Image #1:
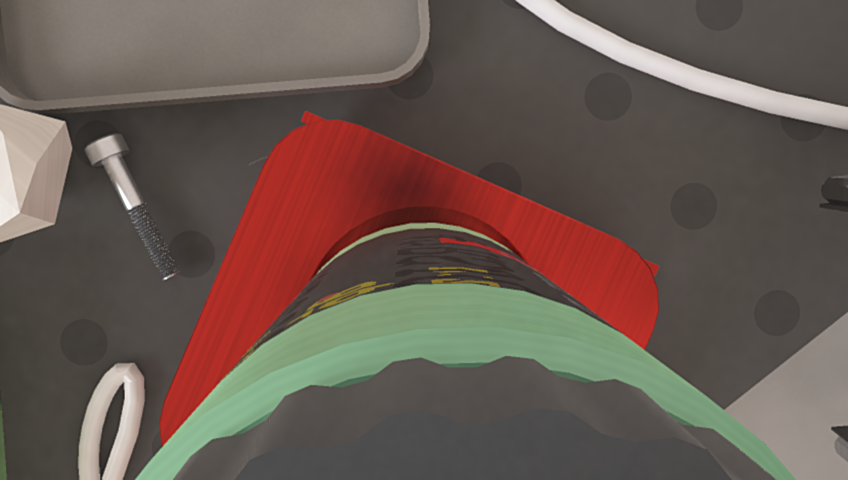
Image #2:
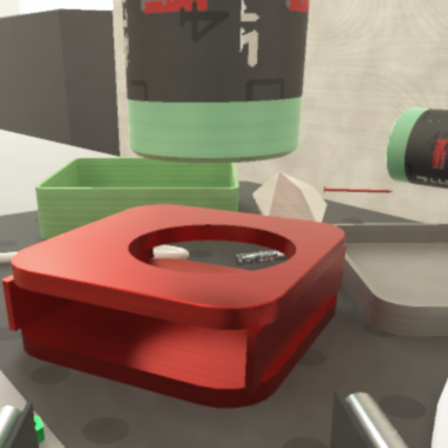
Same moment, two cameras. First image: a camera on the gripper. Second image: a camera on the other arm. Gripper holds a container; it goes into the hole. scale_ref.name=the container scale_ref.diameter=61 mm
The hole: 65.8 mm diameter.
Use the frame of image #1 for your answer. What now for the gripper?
It's lined up and straight, so guide it straight in.
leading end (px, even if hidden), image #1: [425, 360]
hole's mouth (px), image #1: [423, 330]
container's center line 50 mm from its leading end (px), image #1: [433, 434]
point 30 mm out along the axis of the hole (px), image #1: [426, 355]
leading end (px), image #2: [213, 150]
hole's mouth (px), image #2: [211, 245]
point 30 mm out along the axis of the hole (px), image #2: [212, 166]
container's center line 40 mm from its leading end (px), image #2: [214, 25]
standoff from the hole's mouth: 36 mm
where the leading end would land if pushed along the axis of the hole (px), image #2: [211, 245]
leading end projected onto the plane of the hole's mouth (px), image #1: [422, 330]

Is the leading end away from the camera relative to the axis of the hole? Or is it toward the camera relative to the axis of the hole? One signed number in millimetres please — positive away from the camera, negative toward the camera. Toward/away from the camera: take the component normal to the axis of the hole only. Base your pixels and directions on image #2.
0

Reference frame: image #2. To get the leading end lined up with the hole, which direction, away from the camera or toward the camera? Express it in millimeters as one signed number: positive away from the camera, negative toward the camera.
0
